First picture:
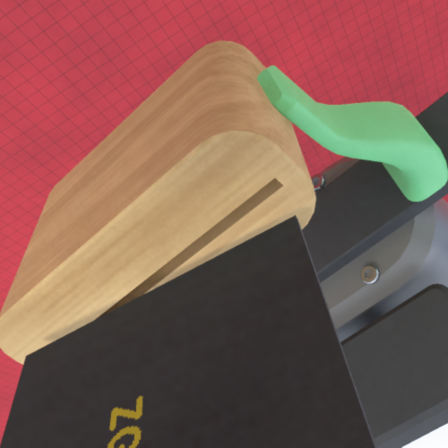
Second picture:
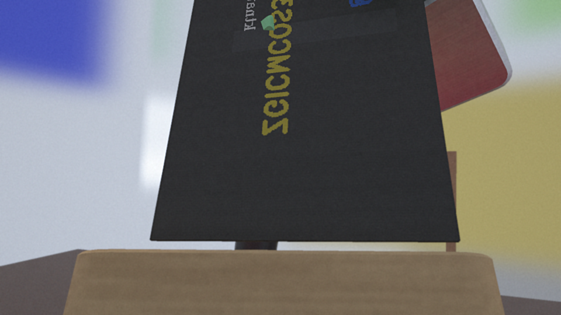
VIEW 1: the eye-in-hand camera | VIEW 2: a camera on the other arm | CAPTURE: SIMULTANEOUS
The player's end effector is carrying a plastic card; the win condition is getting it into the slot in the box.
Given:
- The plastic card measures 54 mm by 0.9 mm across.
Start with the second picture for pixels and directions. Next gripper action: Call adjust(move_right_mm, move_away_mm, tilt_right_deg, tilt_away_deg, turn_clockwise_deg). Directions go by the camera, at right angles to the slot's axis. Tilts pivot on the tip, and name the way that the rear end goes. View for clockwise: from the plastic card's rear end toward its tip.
adjust(0.3, 0.0, -2, 1, -12)

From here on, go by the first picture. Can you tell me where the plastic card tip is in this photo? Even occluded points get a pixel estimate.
(154, 290)

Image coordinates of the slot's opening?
(156, 277)

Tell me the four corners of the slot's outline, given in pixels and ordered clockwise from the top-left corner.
(52, 352), (273, 178), (281, 187), (61, 357)

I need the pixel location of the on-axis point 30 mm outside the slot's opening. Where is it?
(143, 436)

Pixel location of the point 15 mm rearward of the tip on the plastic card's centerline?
(151, 360)

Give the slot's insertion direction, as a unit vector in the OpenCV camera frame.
[-0.07, -0.56, 0.83]

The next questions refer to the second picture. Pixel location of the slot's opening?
(290, 259)

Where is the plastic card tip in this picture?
(288, 241)

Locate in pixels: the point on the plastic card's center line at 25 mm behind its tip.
(293, 114)

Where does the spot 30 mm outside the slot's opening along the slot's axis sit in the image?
(290, 107)

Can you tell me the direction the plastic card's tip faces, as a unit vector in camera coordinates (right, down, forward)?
[-0.04, 0.92, -0.39]

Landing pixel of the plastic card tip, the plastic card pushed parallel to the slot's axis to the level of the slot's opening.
(288, 259)

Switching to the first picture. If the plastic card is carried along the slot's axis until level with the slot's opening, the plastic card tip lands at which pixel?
(155, 278)

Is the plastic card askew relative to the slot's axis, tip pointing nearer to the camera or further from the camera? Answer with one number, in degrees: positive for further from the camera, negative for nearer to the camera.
1
